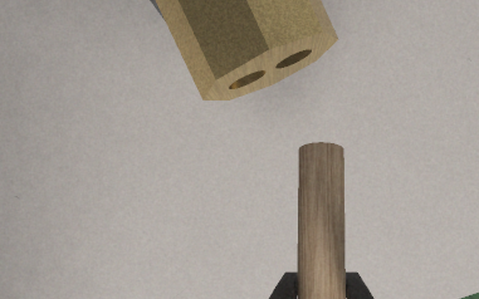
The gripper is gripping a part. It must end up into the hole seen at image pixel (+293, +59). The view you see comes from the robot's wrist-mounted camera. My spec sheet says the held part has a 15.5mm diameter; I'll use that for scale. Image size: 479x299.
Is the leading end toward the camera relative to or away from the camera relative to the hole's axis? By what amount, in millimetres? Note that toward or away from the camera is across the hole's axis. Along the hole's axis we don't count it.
Can't tell exactly from this view: probably between 29 mm toward and 19 mm toward. A closer look or another angle would help.
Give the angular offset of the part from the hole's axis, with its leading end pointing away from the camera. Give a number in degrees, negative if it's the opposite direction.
20
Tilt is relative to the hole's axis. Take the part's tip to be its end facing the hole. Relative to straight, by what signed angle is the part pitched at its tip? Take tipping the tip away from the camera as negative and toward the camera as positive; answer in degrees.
-20°
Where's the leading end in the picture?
(321, 150)
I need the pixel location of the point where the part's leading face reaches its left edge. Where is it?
(299, 151)
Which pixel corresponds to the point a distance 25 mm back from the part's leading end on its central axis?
(321, 221)
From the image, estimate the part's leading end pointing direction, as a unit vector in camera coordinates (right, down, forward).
[0.00, -0.97, 0.23]
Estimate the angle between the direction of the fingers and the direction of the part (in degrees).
67
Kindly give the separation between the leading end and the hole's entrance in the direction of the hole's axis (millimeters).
38
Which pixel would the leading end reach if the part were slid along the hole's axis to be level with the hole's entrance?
(274, 48)
